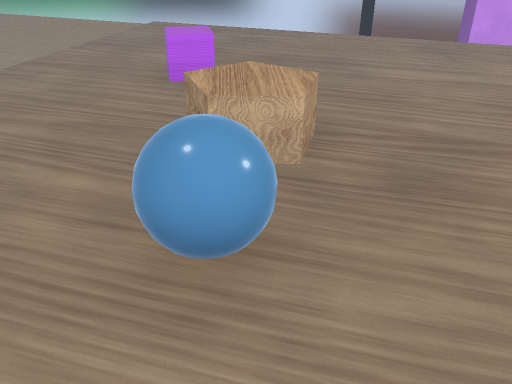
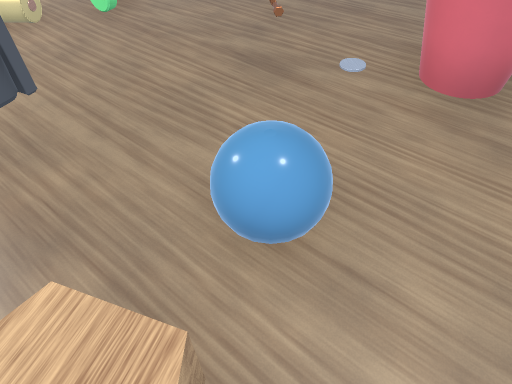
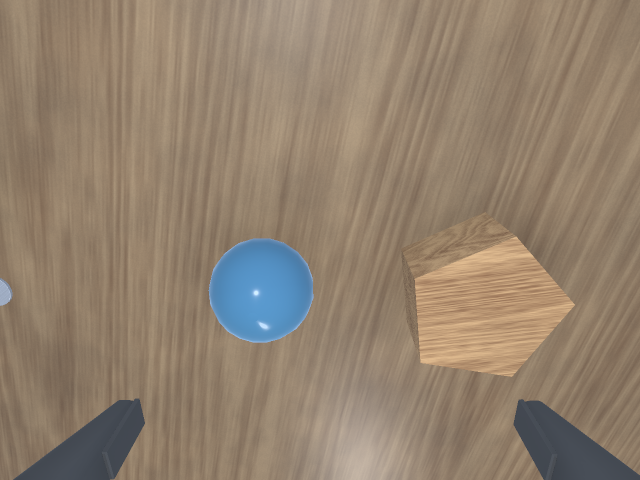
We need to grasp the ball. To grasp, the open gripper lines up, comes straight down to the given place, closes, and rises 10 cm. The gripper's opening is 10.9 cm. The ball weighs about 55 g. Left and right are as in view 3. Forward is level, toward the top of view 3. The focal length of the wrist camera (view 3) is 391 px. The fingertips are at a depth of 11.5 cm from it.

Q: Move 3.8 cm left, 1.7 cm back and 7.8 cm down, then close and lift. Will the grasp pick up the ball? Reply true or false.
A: false

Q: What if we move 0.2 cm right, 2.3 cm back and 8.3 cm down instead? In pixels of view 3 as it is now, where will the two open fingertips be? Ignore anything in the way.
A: (225, 322) and (438, 321)
